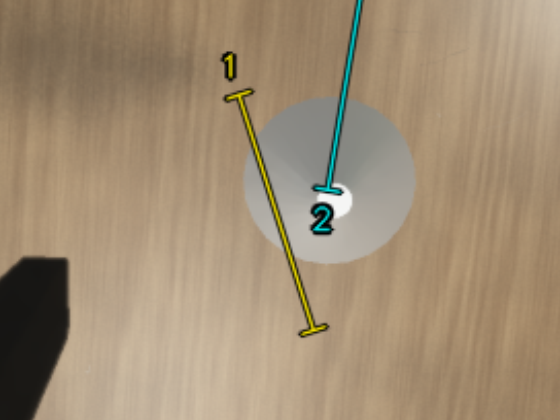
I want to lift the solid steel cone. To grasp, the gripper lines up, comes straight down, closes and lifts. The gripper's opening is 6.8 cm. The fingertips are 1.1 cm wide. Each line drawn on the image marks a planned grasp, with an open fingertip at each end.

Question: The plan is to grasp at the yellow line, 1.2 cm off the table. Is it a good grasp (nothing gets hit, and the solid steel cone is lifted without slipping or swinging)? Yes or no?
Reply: No
